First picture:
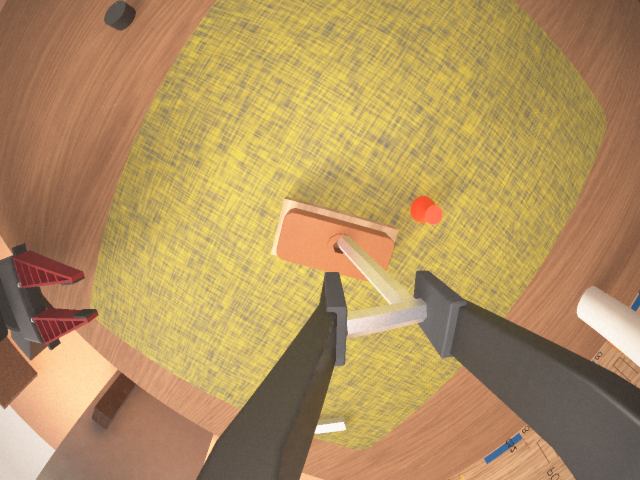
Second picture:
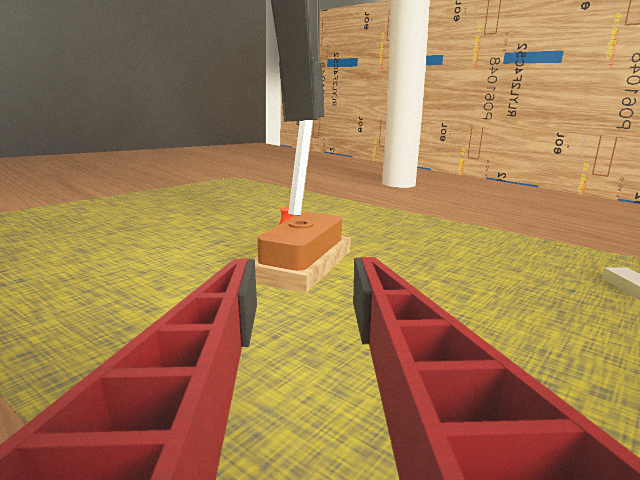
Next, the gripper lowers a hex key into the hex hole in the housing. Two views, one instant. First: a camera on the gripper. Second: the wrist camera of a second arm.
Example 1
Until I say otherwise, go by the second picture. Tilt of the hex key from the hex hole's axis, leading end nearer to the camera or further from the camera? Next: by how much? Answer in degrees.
nearer, 14°
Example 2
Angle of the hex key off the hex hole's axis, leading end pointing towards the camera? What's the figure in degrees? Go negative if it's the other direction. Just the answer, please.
14
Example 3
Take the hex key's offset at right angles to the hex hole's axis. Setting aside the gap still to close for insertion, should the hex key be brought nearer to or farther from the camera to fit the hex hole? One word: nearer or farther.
nearer
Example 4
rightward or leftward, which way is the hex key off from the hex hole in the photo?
leftward
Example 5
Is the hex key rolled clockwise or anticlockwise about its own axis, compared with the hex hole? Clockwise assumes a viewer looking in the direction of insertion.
anticlockwise
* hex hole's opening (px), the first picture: (340, 247)
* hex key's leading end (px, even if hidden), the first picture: (343, 241)
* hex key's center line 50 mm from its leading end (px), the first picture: (380, 279)
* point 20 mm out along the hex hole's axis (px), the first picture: (342, 257)
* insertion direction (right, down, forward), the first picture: [0.00, -0.28, 0.96]
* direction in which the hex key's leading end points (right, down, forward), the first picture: [-0.26, -0.33, 0.91]
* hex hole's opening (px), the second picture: (300, 222)
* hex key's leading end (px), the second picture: (294, 215)
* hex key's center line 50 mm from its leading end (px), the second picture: (304, 139)
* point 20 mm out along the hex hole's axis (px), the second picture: (301, 192)
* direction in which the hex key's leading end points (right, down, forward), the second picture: [-0.13, 0.99, 0.06]
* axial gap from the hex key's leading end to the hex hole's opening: 4 mm
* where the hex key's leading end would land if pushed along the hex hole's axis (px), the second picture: (294, 221)
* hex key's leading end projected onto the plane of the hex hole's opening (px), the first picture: (343, 240)
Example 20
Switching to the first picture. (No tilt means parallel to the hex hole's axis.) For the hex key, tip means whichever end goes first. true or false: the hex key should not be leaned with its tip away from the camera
false
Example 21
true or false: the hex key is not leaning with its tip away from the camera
true
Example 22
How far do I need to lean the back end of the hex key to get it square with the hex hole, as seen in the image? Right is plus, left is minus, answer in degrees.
-13°
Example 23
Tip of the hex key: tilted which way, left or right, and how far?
13° to the left
